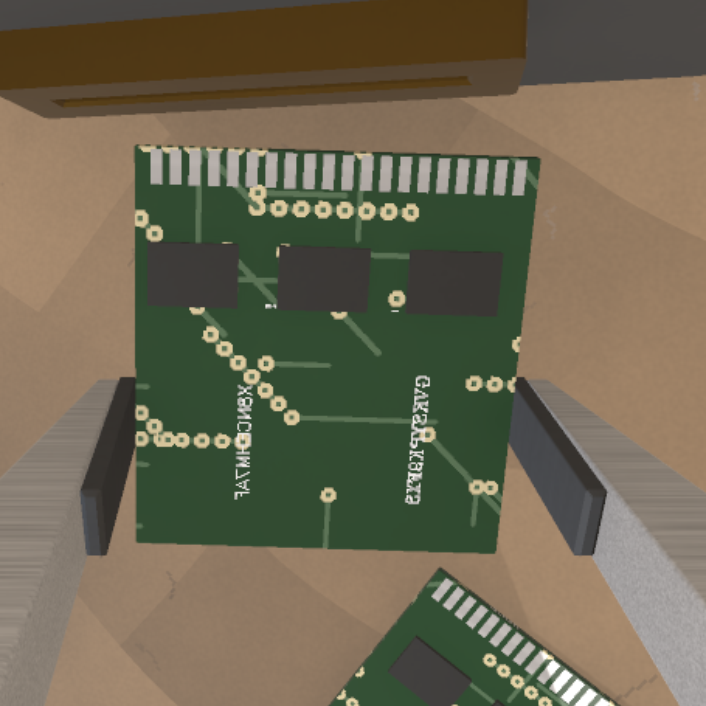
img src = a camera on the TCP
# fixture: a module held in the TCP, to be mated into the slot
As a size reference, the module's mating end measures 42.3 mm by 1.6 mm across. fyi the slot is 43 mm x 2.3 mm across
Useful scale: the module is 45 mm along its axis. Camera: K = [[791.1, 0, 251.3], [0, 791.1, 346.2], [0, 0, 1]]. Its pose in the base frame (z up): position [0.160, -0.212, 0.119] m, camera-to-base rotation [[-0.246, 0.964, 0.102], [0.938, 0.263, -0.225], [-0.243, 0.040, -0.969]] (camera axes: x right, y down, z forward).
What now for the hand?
Swing the module's rear end 11.1° to the near side, pivoting on its leading end. Turn it 14.0° counterclockwise, as seen from its rear end. Shift the module 0.009 m left and 0.002 m to the near side. Then guide it straight in.

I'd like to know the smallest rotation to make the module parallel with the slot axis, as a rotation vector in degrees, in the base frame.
[3, -10, 4]

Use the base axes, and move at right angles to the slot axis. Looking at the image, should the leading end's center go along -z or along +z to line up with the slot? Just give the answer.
+z

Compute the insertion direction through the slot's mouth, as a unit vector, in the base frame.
[-0.97, -0.24, 0.00]
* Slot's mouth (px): [250, 92]
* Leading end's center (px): [337, 150]
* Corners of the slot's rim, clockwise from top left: [54, 100], [468, 77], [467, 84], [64, 106]
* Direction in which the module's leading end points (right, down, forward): [0.03, -0.97, -0.24]
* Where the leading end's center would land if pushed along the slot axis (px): [338, 98]
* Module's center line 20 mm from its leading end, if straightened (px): [333, 341]
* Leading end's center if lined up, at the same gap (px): [250, 146]
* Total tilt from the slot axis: 11.2°
